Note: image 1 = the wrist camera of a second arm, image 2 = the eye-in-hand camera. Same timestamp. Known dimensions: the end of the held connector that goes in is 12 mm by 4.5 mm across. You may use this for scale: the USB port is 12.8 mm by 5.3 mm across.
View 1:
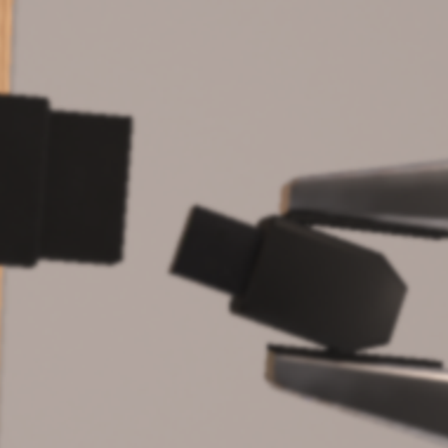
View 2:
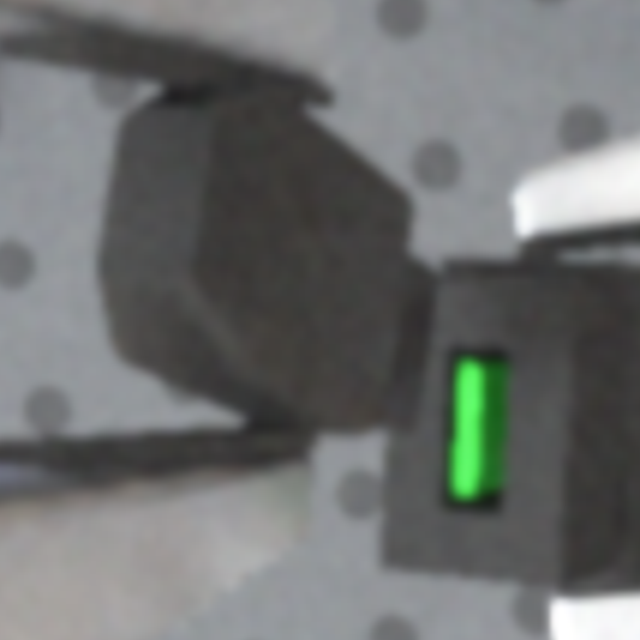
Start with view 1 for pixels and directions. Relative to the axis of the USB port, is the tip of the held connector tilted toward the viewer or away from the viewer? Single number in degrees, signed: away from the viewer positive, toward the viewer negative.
1

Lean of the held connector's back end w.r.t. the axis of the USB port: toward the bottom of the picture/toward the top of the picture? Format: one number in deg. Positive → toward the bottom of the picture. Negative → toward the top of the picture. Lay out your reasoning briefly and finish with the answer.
Tip at (181, 238)
30 mm back along its center line: (349, 300)
If it were straight, that would be at (359, 253)
The difference has a component of 47.1 px toward the bottom of the picture
At about 6.0 px/mm, that's 47.1 / 6.0 = 7.8 mm
Its back end leans asin(7.8 / 30) = 15° that way, so its tip points toward the top of the picture
Answer: 15

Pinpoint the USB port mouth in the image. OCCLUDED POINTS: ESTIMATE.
(123, 194)

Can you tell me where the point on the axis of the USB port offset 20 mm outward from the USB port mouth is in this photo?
(244, 204)

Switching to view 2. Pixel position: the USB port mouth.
(474, 431)

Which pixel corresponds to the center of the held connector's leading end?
(401, 351)

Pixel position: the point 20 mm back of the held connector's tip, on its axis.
(284, 277)

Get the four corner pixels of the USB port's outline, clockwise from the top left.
(446, 344), (511, 348), (503, 517), (439, 511)

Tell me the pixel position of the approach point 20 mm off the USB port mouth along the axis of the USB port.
(367, 449)

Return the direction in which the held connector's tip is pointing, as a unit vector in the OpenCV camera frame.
[0.30, 0.17, 0.94]

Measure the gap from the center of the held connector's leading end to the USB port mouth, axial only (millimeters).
10.3

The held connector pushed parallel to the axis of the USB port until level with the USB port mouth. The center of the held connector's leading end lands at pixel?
(455, 346)

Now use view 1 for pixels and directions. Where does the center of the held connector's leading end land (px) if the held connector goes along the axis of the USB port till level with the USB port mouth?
(119, 233)

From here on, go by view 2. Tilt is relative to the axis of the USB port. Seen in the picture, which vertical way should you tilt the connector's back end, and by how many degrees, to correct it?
Down, 15°

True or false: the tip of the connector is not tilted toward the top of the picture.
True
